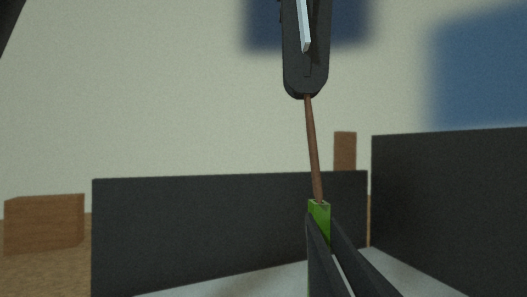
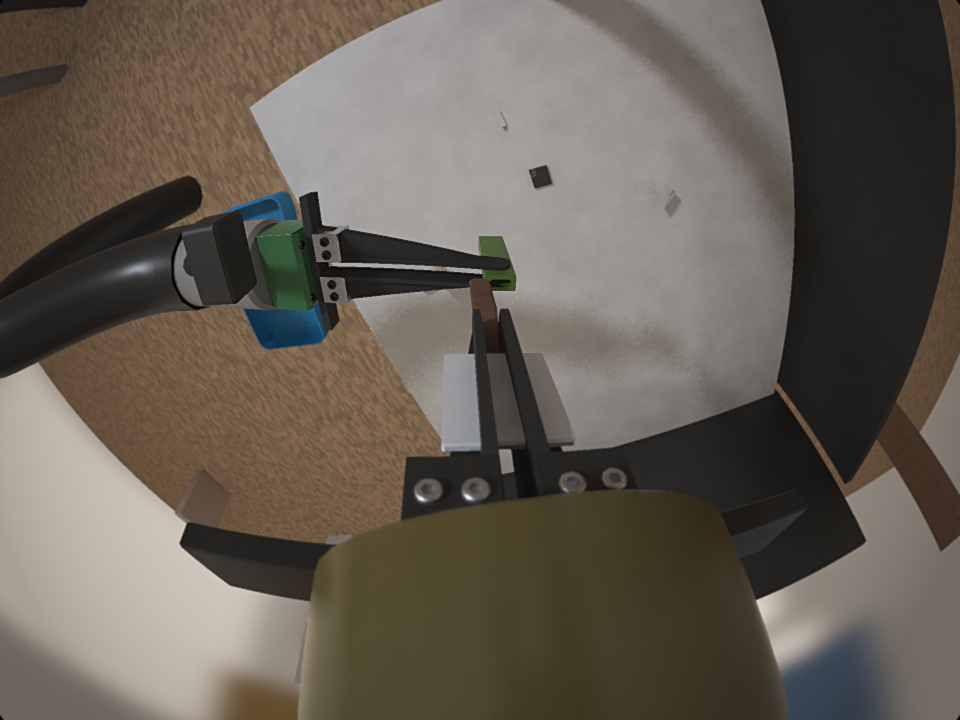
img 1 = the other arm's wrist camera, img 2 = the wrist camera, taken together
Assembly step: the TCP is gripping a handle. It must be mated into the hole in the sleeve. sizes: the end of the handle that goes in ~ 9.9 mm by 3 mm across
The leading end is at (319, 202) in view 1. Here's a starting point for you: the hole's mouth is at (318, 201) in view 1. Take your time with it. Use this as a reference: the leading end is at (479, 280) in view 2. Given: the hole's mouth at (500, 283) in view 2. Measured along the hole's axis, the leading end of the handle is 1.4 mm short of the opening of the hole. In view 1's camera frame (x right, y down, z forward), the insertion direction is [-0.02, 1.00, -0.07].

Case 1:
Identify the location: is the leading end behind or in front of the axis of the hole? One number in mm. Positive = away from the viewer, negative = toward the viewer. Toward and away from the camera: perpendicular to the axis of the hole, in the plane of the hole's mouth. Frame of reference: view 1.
-11.1
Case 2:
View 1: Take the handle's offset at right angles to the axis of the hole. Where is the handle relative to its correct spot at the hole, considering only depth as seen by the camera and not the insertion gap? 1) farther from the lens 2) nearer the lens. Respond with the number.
2
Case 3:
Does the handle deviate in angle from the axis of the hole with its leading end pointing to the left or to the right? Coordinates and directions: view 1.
Right
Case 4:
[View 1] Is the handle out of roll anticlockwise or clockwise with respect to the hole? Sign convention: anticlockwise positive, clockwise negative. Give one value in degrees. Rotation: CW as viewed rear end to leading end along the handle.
0
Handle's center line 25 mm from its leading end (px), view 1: (313, 152)
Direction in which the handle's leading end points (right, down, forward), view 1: [0.10, 0.99, -0.07]
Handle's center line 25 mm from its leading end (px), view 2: (482, 298)
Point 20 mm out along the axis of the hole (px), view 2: (505, 302)
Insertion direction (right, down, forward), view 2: [-0.06, -0.61, 0.79]
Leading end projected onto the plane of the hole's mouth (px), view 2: (478, 278)
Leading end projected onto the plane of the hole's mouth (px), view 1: (319, 205)
